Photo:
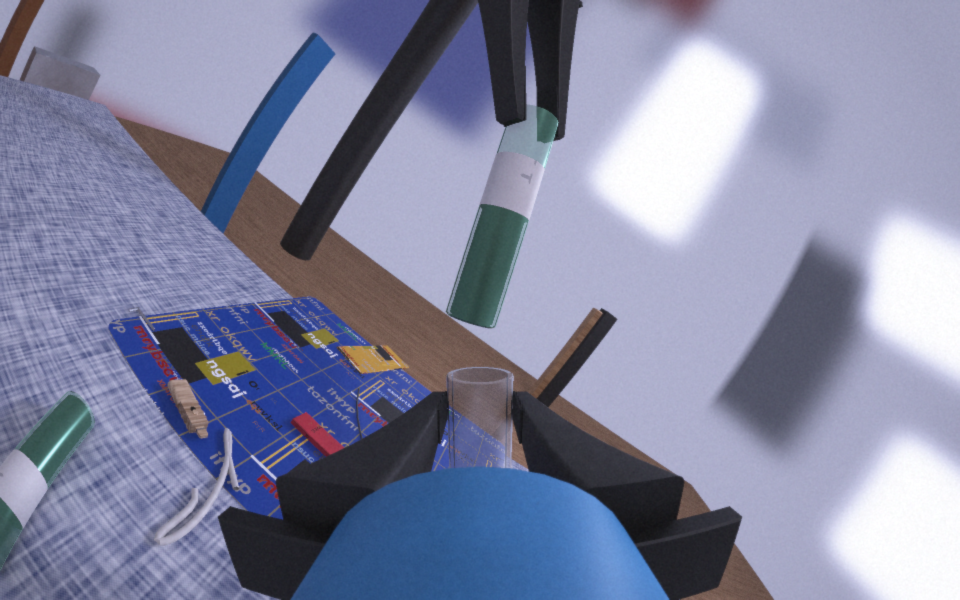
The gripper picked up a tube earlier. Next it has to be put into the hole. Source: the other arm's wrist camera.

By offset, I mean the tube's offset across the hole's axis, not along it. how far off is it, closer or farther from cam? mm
farther, 12.4 mm
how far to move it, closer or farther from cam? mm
closer, 12.4 mm
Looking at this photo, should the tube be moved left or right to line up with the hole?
It should be moved right.
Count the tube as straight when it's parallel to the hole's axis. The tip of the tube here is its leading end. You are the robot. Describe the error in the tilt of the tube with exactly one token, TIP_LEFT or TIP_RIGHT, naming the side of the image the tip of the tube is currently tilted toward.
TIP_LEFT
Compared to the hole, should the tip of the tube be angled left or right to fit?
Right.
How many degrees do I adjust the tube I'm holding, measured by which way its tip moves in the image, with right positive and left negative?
18°
